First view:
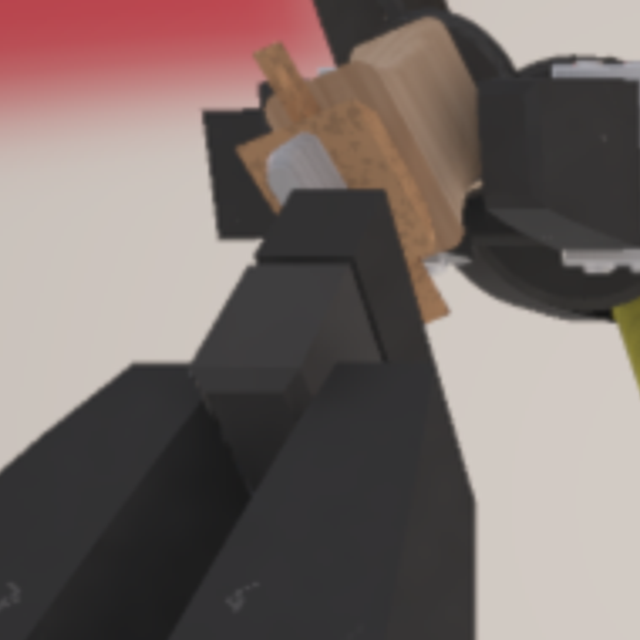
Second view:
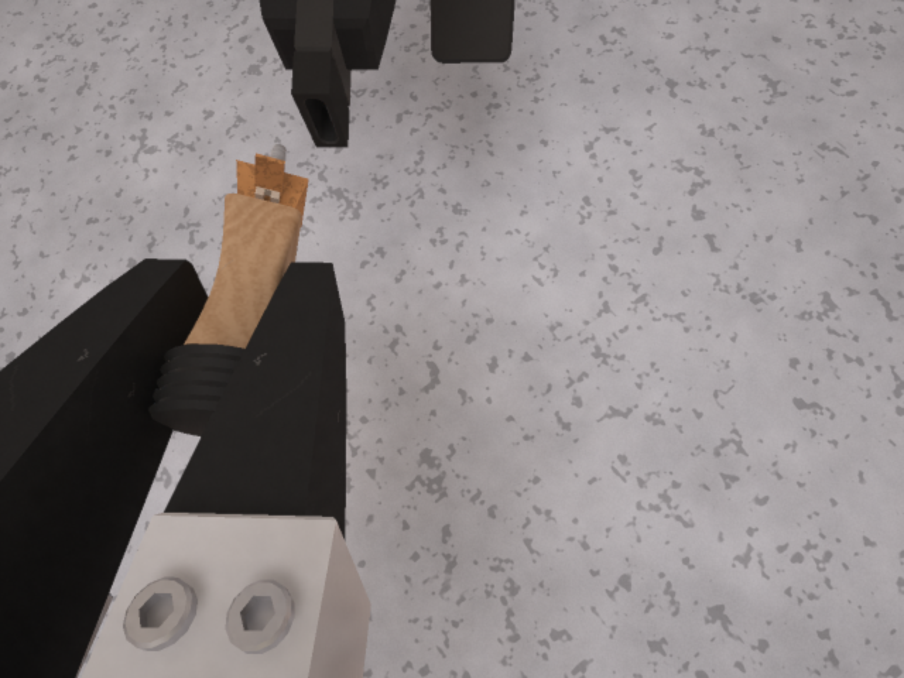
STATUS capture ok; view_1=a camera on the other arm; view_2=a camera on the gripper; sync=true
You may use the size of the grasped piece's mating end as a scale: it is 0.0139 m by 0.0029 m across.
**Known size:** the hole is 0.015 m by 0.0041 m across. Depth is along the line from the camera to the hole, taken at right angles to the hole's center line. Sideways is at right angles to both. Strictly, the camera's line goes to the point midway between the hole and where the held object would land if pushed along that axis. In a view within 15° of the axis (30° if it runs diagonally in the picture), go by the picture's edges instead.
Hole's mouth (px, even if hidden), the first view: x=369, y=283
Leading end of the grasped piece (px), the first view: x=309, y=226
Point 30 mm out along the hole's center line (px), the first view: x=443, y=117
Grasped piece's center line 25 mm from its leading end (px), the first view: x=385, y=157
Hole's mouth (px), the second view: x=322, y=123
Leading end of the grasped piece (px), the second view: x=279, y=164
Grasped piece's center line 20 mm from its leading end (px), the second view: x=261, y=242
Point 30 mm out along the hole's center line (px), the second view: x=315, y=254
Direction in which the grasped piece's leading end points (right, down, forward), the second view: [0.02, -0.91, 0.42]
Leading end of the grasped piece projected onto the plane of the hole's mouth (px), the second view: x=282, y=121
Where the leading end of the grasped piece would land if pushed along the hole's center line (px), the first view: x=274, y=290

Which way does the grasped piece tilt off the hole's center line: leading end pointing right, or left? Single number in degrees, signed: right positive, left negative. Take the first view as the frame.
-7

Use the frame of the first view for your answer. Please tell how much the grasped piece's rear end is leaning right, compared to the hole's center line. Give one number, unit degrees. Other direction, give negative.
7

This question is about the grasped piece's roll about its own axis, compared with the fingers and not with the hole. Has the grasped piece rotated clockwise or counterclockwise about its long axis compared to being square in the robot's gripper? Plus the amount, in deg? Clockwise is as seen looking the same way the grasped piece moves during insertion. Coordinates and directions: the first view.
20° clockwise

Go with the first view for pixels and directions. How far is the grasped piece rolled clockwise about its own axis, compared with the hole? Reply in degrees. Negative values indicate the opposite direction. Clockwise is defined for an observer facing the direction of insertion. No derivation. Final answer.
20

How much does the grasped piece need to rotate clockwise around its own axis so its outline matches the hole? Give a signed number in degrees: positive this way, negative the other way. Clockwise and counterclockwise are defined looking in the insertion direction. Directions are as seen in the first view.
-20

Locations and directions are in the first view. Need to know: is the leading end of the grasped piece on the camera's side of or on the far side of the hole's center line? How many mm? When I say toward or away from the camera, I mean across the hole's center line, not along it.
5 mm to the far side

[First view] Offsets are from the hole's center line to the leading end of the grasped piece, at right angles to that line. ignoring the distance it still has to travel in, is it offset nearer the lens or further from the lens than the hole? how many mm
further from the lens, 5 mm

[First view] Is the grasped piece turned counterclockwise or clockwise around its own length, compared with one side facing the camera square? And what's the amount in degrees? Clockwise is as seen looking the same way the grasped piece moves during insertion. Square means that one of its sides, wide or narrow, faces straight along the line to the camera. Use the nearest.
17° counterclockwise

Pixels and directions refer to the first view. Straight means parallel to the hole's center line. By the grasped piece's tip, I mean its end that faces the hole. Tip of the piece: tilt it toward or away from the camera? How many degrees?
Away, 13°

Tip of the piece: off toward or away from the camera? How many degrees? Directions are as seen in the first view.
Toward, 13°

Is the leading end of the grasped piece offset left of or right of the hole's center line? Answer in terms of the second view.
Left

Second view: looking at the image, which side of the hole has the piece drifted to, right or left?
left
